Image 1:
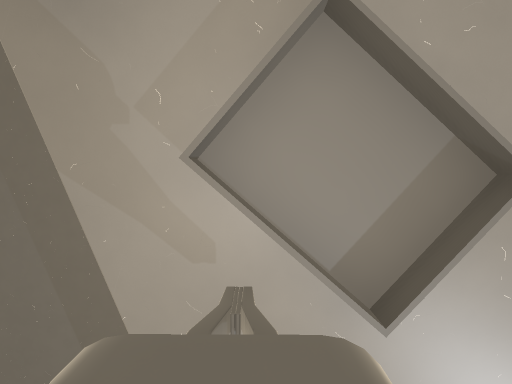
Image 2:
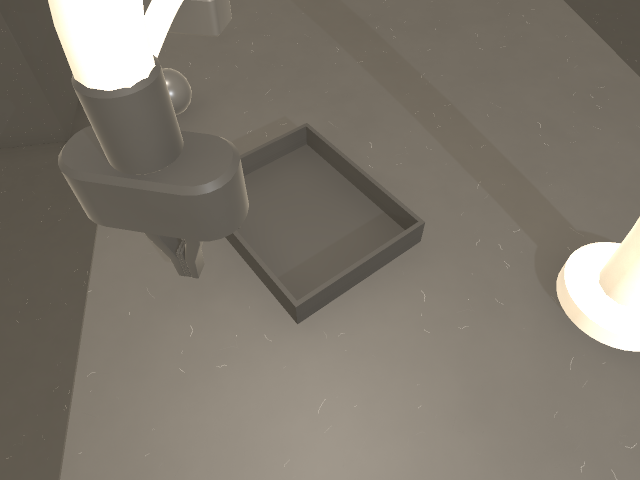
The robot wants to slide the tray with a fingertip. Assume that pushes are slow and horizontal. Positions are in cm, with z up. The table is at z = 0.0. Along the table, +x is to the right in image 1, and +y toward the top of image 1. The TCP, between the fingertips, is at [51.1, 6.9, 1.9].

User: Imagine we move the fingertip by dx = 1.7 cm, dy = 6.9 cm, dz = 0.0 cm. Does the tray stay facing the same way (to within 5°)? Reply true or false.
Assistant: false

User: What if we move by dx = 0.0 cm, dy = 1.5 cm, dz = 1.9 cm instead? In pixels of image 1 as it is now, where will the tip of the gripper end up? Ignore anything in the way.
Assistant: [237, 287]

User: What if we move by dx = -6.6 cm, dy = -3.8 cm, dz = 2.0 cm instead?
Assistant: [121, 379]

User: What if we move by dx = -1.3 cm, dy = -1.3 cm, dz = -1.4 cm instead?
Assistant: [221, 306]
